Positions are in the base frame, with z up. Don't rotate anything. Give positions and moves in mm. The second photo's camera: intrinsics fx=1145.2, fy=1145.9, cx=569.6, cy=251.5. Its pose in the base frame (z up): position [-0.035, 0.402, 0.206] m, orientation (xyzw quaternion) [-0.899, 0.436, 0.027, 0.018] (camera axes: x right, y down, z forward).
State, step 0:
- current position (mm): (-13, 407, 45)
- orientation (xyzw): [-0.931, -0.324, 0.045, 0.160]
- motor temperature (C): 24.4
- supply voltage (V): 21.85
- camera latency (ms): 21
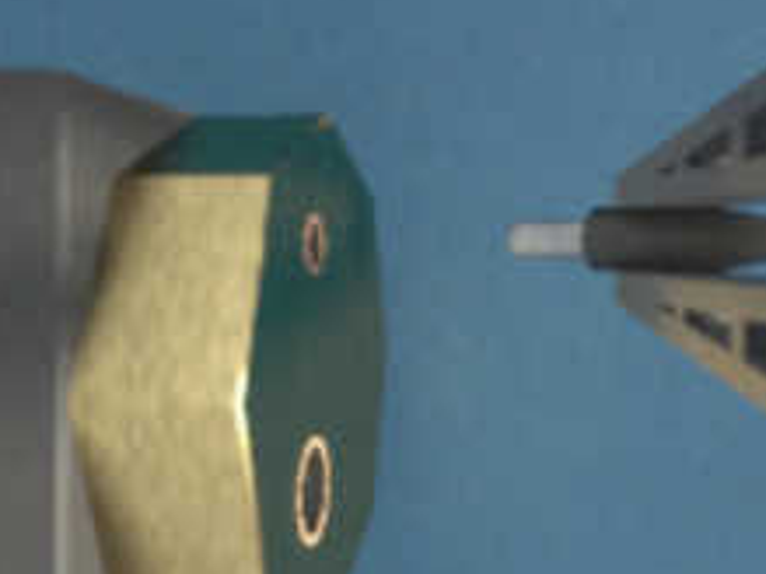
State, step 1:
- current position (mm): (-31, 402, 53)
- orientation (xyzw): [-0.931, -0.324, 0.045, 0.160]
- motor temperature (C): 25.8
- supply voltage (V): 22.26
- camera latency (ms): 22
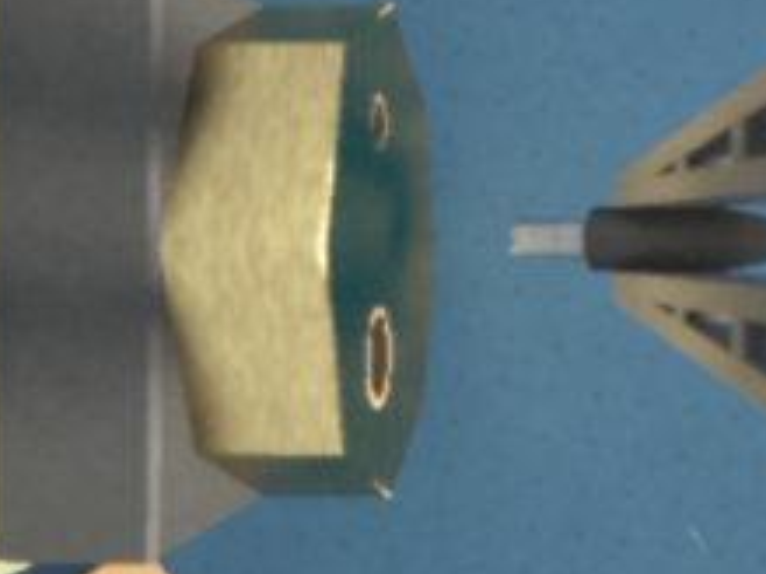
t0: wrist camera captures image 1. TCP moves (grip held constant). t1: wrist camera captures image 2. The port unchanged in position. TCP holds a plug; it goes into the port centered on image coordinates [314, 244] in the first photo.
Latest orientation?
[-0.931, -0.324, 0.045, 0.160]
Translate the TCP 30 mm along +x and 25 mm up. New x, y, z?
(-1, 402, 78)
